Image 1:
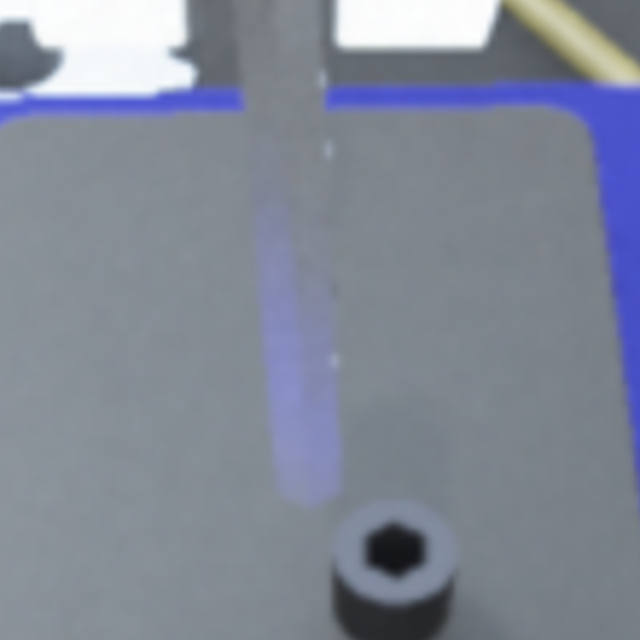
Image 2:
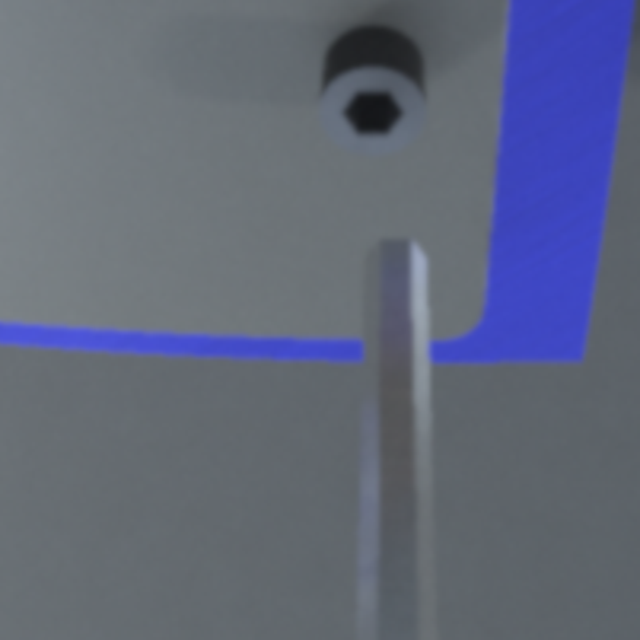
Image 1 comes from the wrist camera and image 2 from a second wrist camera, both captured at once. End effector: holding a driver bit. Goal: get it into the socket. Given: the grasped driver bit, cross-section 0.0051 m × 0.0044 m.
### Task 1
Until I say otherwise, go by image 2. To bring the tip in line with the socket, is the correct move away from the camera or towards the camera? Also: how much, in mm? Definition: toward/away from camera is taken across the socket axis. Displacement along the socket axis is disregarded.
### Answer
6.5 mm towards
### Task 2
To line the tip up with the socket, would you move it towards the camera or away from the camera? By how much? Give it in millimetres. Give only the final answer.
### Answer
6.5 mm towards
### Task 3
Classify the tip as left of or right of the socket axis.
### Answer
Right
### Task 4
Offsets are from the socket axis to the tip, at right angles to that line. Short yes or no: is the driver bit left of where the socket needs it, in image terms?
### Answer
No
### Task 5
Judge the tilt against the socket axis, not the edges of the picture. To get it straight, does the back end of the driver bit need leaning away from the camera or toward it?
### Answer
Toward the camera
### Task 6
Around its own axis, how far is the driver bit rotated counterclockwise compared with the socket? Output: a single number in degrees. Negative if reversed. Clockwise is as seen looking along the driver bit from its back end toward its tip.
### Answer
-0.5
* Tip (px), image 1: (309, 482)
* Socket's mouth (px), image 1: (395, 550)
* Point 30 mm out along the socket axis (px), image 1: (415, 268)
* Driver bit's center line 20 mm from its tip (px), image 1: (296, 281)
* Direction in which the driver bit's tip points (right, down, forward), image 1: [0.06, 0.51, 0.86]
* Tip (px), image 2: (395, 255)
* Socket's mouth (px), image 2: (372, 112)
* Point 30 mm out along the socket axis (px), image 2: (367, 364)
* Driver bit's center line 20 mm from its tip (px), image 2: (396, 446)
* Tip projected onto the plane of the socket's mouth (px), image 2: (394, 172)
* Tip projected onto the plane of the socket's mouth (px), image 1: (308, 574)
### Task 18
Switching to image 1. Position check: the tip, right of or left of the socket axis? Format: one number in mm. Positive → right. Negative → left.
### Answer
-6.3
